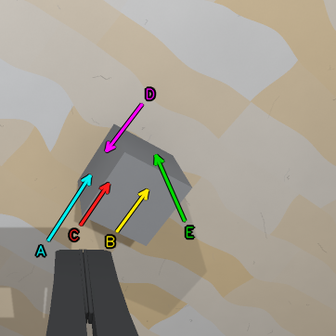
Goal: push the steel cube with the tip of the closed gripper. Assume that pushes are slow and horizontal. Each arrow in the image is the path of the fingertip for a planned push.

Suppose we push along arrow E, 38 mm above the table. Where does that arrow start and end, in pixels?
From (184, 220) to (156, 156)

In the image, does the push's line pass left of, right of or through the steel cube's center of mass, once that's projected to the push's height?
Right of it

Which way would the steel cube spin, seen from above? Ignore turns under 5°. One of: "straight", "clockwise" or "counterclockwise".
counterclockwise
